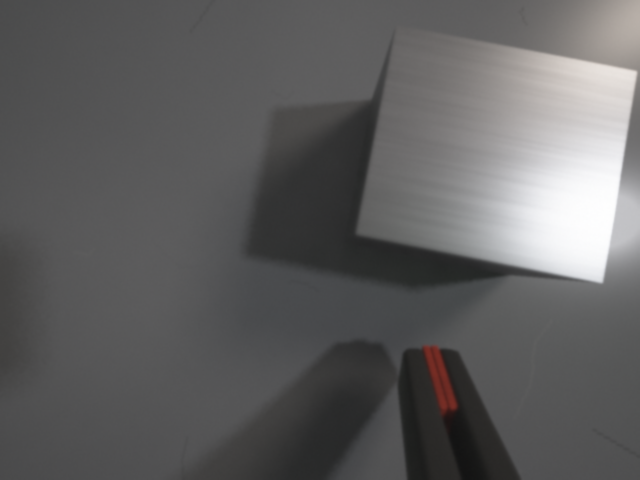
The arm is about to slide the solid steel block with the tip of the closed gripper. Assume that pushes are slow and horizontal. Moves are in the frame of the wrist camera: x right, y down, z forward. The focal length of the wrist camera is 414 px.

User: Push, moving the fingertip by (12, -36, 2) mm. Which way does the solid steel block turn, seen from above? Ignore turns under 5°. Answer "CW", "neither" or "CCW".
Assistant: CCW

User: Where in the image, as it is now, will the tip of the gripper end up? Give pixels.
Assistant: (480, 196)
